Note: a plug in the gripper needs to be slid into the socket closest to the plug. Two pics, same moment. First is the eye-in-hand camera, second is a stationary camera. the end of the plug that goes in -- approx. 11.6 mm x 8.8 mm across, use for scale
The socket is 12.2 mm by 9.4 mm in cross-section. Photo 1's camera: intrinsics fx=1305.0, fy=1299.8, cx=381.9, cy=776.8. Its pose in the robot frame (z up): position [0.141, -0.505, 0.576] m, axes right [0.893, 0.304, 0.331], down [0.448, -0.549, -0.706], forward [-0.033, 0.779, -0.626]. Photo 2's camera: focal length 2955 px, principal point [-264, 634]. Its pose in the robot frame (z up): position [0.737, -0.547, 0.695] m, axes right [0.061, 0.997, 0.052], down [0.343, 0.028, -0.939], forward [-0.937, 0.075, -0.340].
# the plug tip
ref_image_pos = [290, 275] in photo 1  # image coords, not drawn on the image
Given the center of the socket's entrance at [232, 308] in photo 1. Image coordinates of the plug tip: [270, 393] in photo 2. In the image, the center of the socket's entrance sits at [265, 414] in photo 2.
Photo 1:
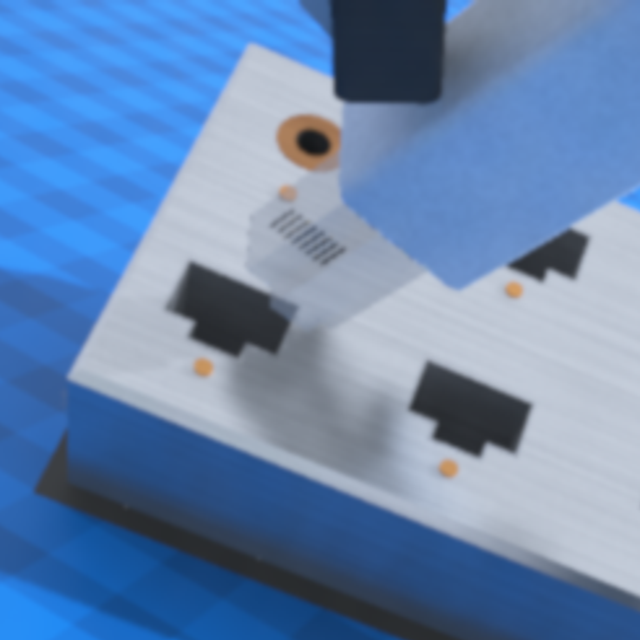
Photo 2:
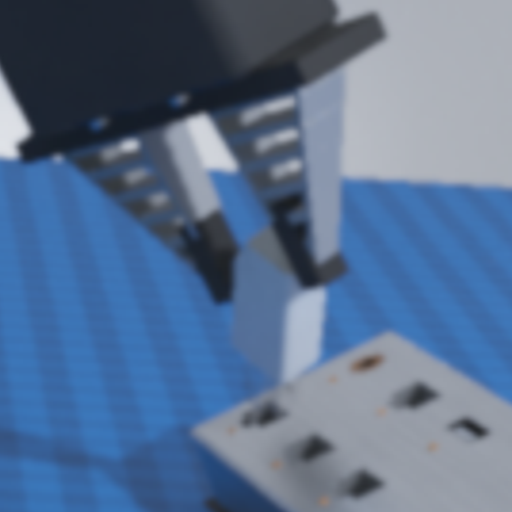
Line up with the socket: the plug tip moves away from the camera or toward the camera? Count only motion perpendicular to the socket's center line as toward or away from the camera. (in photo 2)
Away
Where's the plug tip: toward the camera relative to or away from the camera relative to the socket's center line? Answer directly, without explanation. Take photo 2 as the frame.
Toward
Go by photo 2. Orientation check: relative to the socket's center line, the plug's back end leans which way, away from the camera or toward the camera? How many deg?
Toward, 31 deg
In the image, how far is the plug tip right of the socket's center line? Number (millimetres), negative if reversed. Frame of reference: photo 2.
2.6
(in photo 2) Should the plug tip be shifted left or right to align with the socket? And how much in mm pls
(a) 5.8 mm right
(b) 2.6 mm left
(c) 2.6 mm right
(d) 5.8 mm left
b
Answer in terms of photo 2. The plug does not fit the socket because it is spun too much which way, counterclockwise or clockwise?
counterclockwise
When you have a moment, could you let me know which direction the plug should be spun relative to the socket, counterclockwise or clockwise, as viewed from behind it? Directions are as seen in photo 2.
Clockwise
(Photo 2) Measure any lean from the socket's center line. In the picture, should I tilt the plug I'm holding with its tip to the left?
No
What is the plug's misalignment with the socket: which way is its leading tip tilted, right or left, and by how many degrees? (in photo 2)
Left, 15 degrees
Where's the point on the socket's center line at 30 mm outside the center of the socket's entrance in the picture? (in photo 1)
[274, 60]
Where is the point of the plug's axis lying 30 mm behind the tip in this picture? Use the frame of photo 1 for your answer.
[531, 113]
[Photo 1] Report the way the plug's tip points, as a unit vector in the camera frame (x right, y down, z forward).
[-0.73, 0.20, 0.65]
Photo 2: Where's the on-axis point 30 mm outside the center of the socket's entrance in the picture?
[222, 298]
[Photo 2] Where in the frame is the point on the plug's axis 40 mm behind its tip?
[280, 277]
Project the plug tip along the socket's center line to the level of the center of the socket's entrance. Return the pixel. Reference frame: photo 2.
[279, 417]
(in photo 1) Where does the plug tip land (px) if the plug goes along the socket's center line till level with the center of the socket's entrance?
[281, 316]
